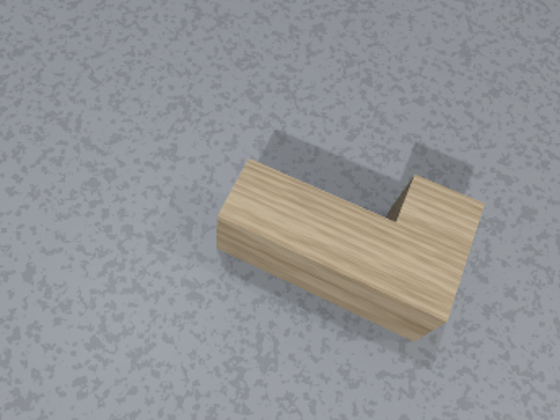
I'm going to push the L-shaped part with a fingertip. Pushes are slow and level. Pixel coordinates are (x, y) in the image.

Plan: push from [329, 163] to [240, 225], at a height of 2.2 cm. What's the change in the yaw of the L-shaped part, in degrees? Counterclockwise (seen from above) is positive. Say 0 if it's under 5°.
26

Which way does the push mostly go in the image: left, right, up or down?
left
